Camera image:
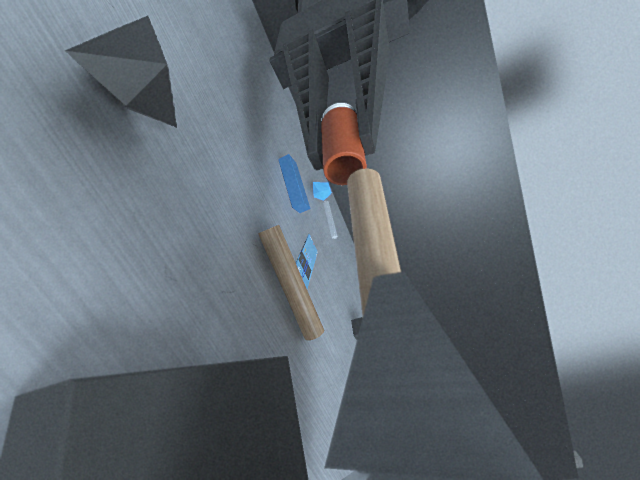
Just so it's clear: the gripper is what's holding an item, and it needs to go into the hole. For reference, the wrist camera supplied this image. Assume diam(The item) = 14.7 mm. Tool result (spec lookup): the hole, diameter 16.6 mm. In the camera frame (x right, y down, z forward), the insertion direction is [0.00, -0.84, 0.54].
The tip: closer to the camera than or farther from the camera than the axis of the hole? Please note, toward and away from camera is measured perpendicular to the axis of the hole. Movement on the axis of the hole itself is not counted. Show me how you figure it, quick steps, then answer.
Tip at [363, 181], hole at [344, 170]
Gap along the axis ≈ 7.1 mm
Pushed straight in, it lands at [361, 170]
Its miss has a component of 3.6 px farther from the camera
Scale that way ≈ 1.65 px/mm
Offset = 3.6 / 1.65 = 2.2 mm
Answer: Farther
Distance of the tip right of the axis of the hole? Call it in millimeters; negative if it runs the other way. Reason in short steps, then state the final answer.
Tip at [363, 181], hole at [344, 170]
Gap along the axis ≈ 7.1 mm
Pushed straight in, it lands at [361, 170]
Its miss has a component of 16.8 px right
Scale that way ≈ 2.2 px/mm
Offset = 16.8 / 2.2 = 7.6 mm
Answer: 7.6
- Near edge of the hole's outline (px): [342, 155]
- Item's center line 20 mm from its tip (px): [369, 216]
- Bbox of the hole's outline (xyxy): [327, 155, 362, 183]
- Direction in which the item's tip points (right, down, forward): [0.00, -0.84, 0.54]
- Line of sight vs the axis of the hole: 42 degrees
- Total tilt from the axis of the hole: 0 degrees
